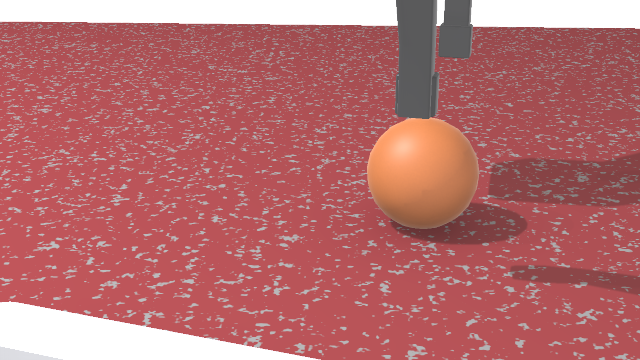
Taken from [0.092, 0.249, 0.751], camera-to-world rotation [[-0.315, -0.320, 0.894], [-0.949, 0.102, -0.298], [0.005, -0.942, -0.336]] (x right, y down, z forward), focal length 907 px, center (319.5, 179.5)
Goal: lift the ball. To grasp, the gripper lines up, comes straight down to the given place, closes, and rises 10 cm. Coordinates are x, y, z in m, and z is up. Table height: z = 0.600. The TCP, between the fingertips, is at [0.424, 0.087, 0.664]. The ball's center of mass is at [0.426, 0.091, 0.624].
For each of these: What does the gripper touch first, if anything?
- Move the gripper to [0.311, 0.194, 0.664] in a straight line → Nothing
